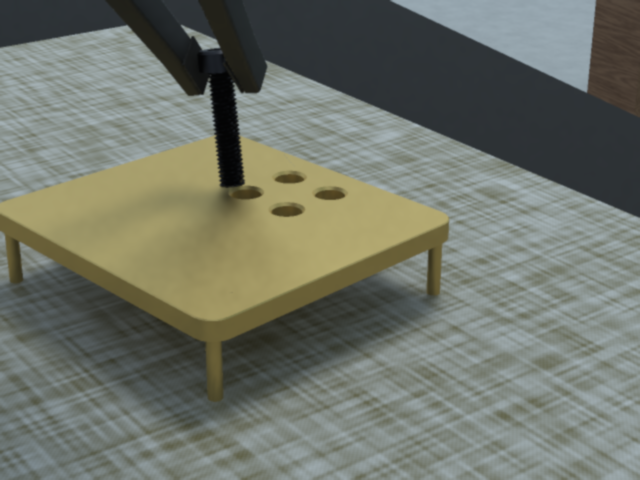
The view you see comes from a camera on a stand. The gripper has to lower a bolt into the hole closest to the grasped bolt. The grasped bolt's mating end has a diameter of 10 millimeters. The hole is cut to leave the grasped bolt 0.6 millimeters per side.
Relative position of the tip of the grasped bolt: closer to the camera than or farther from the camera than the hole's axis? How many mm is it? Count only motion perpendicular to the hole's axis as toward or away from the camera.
2.6 mm farther
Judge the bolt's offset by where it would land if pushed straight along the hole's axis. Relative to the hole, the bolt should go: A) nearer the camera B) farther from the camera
A
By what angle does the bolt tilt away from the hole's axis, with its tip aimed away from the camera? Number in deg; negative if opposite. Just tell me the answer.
-11
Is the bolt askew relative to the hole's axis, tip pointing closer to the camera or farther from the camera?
Closer
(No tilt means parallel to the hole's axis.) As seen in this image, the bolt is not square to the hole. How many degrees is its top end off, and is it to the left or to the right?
5 degrees, to the left
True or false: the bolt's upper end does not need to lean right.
false
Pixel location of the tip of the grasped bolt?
(232, 185)
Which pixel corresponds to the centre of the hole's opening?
(246, 192)
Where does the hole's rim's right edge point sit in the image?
(261, 192)
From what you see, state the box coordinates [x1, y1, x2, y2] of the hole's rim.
[231, 186, 261, 198]
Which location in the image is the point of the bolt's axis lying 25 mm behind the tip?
(225, 118)
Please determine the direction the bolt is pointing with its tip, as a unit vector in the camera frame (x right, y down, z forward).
[0.09, 0.97, 0.24]
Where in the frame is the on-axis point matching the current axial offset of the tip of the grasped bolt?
(246, 187)
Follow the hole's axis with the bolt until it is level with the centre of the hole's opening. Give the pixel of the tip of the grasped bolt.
(232, 190)
